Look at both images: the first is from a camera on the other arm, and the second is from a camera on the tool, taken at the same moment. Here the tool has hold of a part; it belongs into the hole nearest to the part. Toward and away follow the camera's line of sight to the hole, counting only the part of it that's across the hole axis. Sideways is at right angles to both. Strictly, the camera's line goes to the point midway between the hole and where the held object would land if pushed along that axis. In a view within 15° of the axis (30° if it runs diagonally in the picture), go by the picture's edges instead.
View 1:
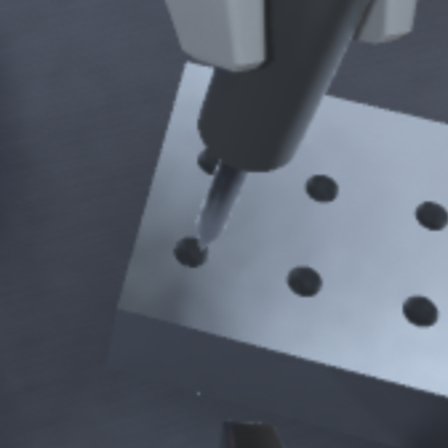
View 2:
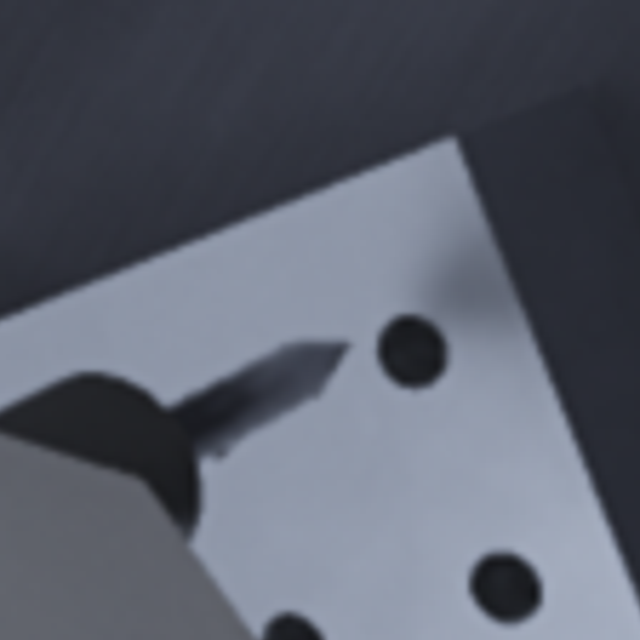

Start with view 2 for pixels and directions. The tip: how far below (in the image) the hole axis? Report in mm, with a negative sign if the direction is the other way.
-2.4
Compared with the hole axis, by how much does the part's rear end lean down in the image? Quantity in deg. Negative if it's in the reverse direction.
1
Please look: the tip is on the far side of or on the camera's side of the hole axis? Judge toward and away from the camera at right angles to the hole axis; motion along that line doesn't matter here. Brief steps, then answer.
View 2: tip at (346, 345), hole at (412, 352)
View 1: tip at (201, 248), hole at (191, 252)
Let g be the gap along the axis, d the offset away from view 2's camera, and s the offset downward in view 2
s ≈ -2.4 mm
In view 2 it looks 3.5 mm out along the axis: 0.48 g + 0.88 d + 0.01 s = 3.5
In view 1 it looks 1.2 mm across the axis (right is positive): 0.99 d - 0.13 s = 1.2
Solving: g = 5.7 mm, d = 0.9 mm
Answer: far side
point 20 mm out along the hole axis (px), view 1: (211, 180)
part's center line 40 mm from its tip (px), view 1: (271, 75)
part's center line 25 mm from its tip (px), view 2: (146, 455)
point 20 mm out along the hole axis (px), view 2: (271, 423)
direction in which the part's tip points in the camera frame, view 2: [0.66, -0.32, 0.68]
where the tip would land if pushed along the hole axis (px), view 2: (384, 326)
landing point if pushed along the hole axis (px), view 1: (195, 266)
